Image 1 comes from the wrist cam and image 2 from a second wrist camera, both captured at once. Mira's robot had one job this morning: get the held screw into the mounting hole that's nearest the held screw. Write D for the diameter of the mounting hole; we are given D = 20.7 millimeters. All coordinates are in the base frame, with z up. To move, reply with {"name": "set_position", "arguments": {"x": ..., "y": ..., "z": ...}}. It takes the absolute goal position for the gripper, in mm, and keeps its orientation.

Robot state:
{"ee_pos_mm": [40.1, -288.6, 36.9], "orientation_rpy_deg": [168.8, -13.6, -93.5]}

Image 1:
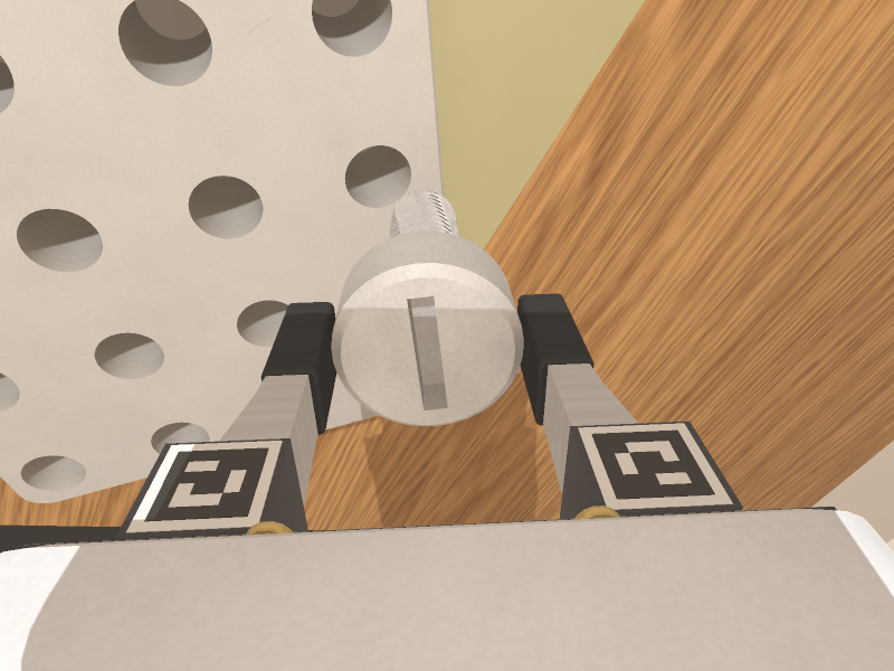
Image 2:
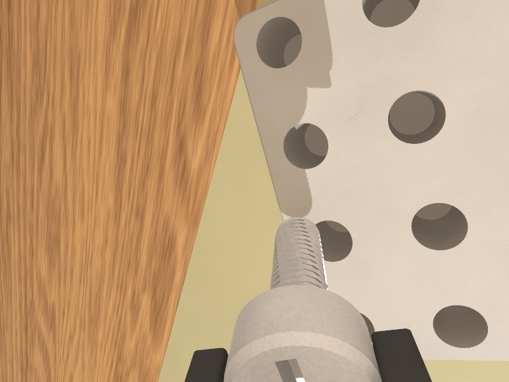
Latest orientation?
[168.8, -13.6, -93.5]
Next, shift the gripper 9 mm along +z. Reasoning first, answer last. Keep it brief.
Now at [40.1, -288.6, 36.9]
Move by [0.0, 0.0, 9.0]
x: 40.1 + 0.0 = 40.1
y: -288.6 + 0.0 = -288.6
z: 36.9 + 9.0 = 45.9
Answer: {"name": "set_position", "arguments": {"x": 40.1, "y": -288.6, "z": 45.9}}
